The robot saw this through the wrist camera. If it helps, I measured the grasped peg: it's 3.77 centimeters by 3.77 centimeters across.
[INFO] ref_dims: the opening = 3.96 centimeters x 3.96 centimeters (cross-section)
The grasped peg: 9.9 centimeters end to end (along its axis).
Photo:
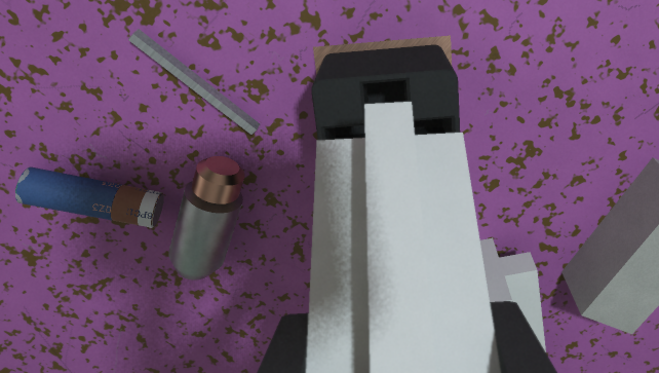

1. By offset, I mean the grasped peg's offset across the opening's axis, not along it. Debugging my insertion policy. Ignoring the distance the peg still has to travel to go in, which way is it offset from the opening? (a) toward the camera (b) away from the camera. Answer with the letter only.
a
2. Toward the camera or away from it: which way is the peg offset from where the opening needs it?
Toward
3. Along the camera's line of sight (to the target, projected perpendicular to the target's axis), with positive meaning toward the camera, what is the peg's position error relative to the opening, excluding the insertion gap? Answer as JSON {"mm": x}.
{"mm": 8.3}
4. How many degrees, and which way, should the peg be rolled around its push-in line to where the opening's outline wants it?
2° counterclockwise.
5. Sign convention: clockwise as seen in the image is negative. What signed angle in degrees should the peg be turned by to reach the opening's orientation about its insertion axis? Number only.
2
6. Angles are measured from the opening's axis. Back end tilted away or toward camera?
away
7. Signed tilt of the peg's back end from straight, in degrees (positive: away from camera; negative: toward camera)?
+32°
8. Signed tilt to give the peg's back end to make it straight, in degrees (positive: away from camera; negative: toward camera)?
-32°
